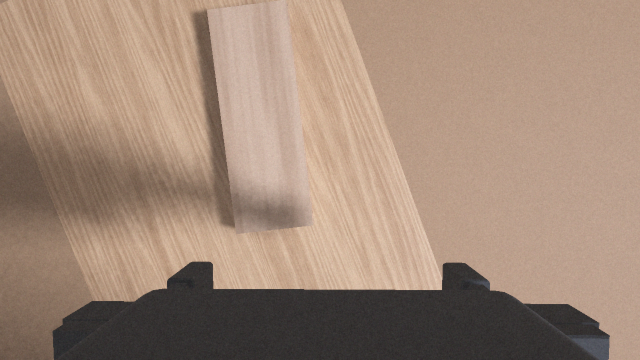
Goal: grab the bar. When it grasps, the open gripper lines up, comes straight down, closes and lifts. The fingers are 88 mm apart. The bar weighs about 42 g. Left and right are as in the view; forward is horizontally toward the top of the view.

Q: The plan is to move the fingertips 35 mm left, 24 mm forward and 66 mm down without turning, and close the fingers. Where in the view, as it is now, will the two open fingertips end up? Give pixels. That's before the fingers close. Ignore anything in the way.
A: (188, 204) and (343, 204)

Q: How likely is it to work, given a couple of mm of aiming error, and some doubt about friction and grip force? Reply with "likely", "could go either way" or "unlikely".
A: could go either way

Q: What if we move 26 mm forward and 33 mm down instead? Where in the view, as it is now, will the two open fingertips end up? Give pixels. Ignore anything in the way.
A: (234, 208) and (420, 208)

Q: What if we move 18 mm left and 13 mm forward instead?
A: (165, 252) and (393, 252)

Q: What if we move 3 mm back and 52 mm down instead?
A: (244, 258) and (410, 258)

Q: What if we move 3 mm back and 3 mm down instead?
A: (216, 291) and (439, 292)

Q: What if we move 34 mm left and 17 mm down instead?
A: (147, 271) and (349, 272)

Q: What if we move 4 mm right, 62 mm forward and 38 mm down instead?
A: (244, 133) and (427, 132)

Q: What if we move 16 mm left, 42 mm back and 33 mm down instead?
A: (203, 346) and (385, 347)

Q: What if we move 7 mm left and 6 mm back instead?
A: (195, 301) and (422, 303)
